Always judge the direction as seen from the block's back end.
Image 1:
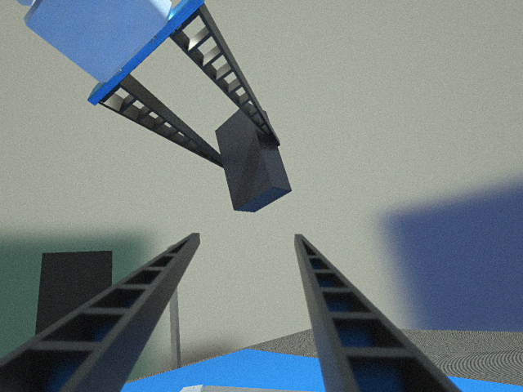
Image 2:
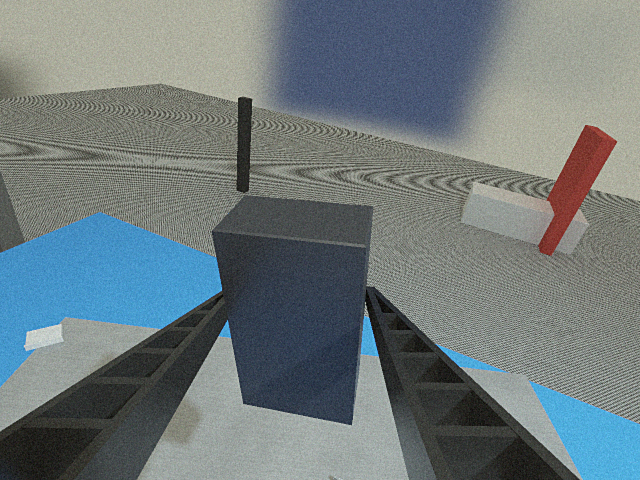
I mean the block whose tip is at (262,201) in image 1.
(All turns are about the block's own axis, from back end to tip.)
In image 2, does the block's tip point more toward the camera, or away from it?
Away

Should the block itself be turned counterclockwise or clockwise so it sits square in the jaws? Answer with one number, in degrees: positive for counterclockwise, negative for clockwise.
11
